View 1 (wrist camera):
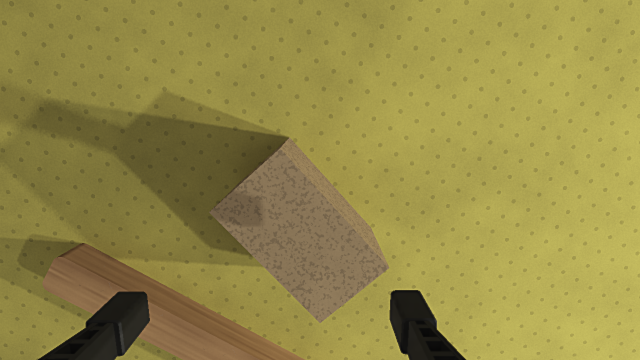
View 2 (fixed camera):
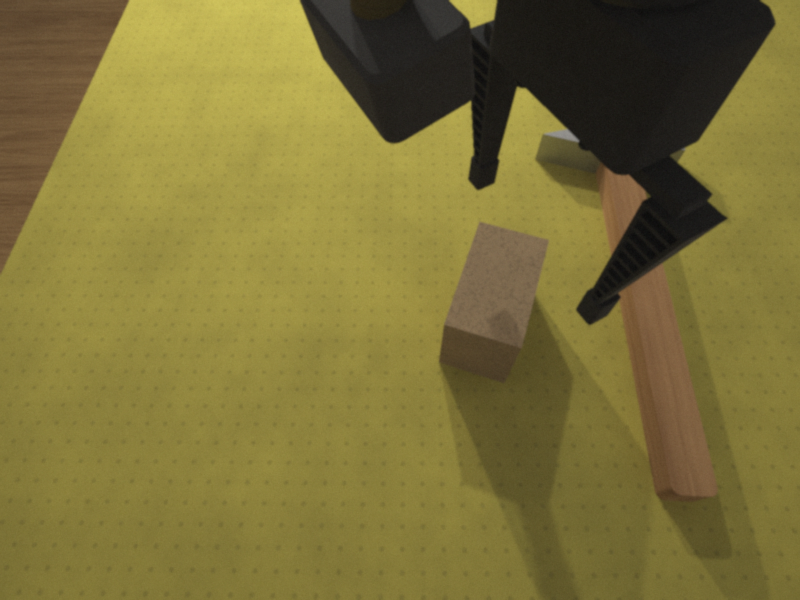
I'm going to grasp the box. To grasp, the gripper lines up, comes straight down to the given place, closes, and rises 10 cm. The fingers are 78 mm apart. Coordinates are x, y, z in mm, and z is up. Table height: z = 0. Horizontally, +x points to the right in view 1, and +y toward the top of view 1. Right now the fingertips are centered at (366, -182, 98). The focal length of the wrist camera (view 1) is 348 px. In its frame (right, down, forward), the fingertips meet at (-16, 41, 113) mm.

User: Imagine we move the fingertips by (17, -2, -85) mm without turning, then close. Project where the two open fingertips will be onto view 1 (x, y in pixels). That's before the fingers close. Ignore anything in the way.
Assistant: (250, 224) and (388, 224)

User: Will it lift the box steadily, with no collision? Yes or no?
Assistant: Yes
